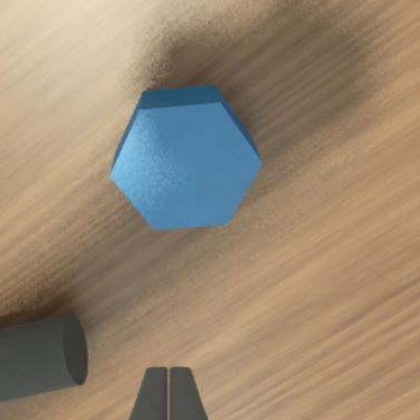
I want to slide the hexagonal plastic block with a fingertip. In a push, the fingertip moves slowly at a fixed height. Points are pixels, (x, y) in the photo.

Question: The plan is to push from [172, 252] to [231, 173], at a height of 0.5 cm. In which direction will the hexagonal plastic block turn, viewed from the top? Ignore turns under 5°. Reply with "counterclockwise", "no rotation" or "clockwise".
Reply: counterclockwise
